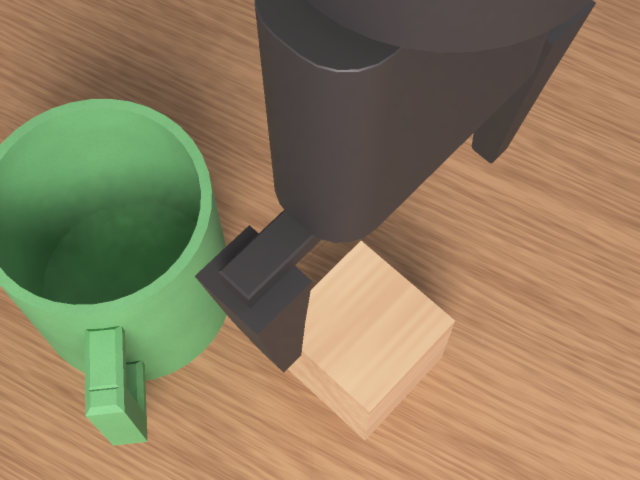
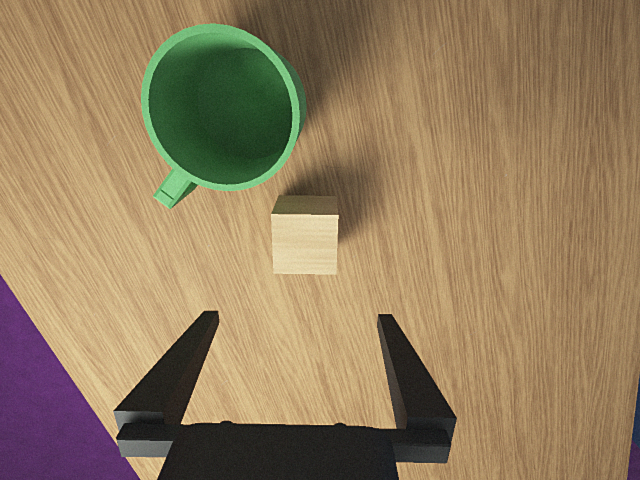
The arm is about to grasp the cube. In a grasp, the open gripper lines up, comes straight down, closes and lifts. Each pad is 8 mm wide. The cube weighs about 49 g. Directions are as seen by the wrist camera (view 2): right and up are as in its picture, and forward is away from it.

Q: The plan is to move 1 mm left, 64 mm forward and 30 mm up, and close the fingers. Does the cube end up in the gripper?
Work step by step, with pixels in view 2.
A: Open fingertips: [244, 250] and [361, 253]
Their height above the table: 47 mm
Way in: clear.
Between the pads: nothing. They close 4 mm short of it.
Answer: No.
